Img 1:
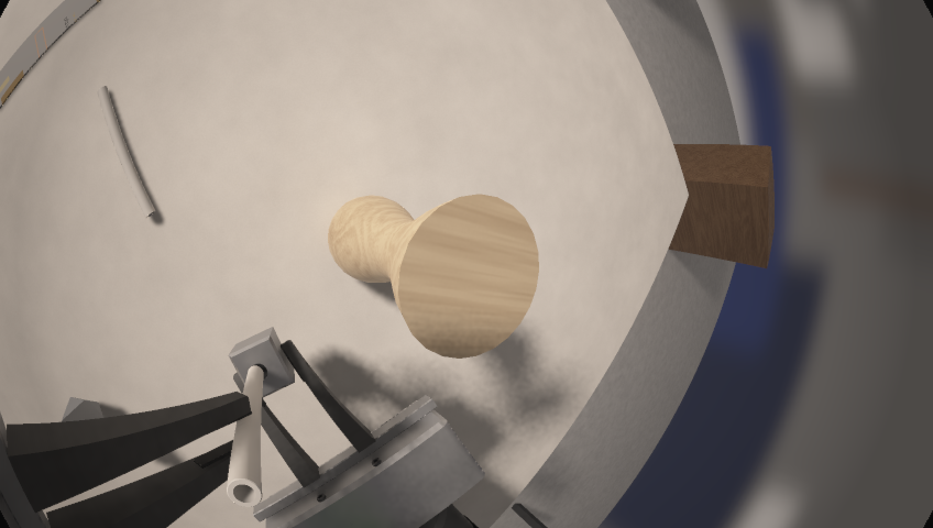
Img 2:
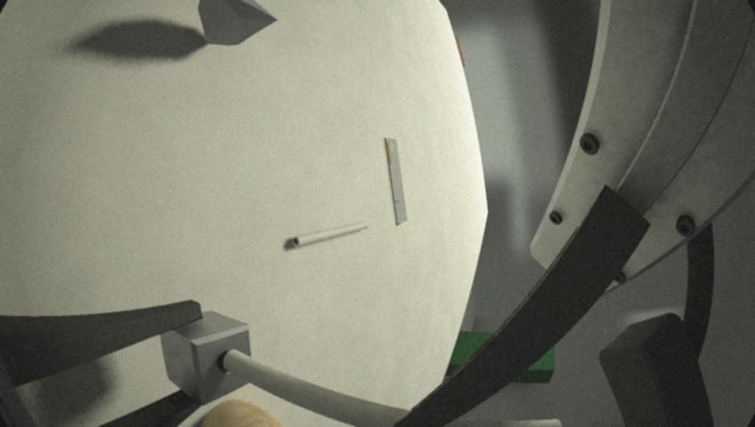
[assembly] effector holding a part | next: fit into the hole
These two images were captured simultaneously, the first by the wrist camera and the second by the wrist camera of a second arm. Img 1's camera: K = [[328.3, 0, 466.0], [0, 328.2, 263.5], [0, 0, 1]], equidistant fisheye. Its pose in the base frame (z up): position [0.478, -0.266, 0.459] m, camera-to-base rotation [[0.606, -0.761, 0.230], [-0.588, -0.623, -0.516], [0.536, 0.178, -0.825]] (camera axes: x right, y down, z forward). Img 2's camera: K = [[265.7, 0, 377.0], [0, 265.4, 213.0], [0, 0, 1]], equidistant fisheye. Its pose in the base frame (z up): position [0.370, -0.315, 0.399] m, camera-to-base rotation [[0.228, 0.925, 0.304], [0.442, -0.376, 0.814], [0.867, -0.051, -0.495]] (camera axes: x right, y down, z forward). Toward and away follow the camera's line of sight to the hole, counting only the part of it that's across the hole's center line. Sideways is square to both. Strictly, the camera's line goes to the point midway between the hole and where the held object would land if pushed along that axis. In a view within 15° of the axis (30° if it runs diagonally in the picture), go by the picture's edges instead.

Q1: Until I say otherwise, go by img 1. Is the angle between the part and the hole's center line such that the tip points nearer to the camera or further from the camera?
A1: further
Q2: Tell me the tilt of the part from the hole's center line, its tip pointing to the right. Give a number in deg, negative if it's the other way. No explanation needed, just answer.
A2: -2
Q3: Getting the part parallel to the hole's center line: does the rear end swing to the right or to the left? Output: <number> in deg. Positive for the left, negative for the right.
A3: +2
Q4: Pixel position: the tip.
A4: [255, 373]
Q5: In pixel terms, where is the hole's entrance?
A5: [259, 372]
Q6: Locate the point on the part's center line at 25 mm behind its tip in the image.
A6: [252, 393]
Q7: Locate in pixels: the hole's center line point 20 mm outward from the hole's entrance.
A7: [254, 388]
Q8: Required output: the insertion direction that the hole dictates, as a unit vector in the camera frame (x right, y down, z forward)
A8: [-0.50, 0.01, 0.87]
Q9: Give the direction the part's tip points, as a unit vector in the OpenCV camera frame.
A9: [-0.55, 0.04, 0.84]
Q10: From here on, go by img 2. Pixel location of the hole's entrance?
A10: [226, 362]
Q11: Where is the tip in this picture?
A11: [232, 360]
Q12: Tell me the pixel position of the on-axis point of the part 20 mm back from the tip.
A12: [286, 386]
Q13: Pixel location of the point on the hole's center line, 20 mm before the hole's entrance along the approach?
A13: [278, 385]
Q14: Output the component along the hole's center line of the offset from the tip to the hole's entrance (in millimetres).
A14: 2.1
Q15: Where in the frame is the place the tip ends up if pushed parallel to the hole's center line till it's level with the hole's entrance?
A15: [227, 358]
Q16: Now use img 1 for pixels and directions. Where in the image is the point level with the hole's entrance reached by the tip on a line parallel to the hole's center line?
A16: [256, 372]
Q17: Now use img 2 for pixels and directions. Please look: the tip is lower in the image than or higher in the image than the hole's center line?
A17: higher
